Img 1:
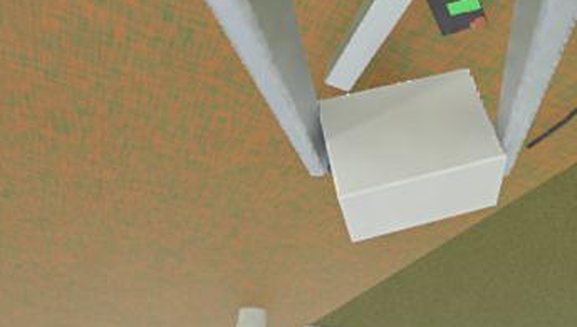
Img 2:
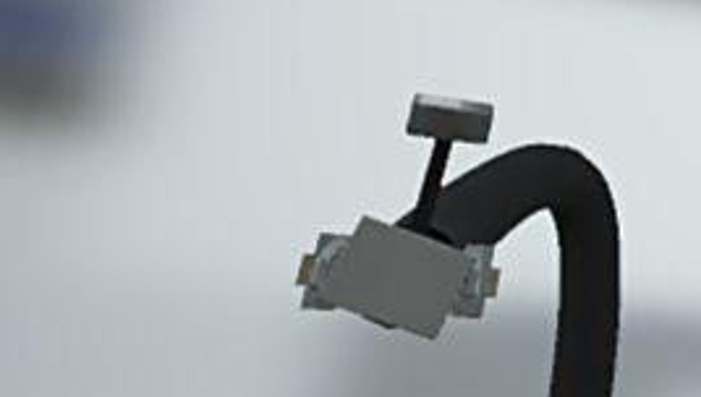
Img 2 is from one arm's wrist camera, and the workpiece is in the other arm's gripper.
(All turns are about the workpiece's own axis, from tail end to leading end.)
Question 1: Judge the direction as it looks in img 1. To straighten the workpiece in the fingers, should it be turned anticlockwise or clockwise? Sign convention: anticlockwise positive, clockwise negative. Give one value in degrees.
-16

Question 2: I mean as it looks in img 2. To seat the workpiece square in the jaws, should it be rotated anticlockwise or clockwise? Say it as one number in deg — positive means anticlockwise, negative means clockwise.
16

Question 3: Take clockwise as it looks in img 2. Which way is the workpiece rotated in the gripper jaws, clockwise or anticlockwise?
Clockwise

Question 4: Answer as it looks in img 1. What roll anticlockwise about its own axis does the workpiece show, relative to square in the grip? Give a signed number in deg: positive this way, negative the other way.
16
